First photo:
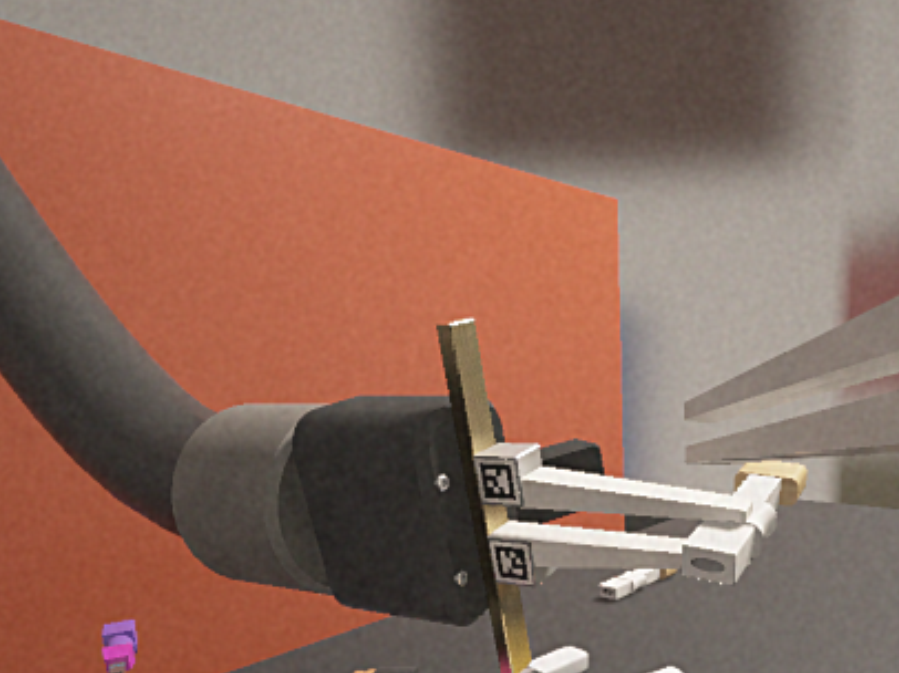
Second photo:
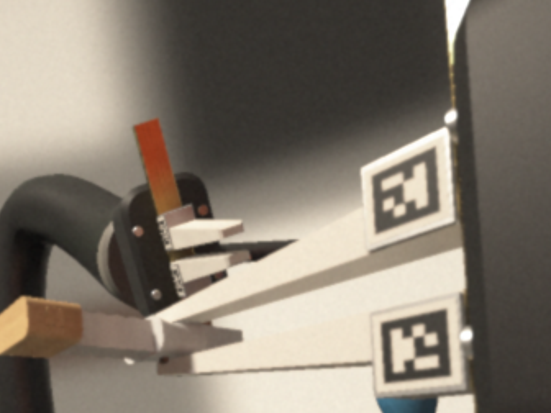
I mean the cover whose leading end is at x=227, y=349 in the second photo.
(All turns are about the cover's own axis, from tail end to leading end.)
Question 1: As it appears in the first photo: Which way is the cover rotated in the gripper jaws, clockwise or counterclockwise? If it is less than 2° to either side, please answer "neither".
Clockwise
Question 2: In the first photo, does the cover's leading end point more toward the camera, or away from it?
Toward
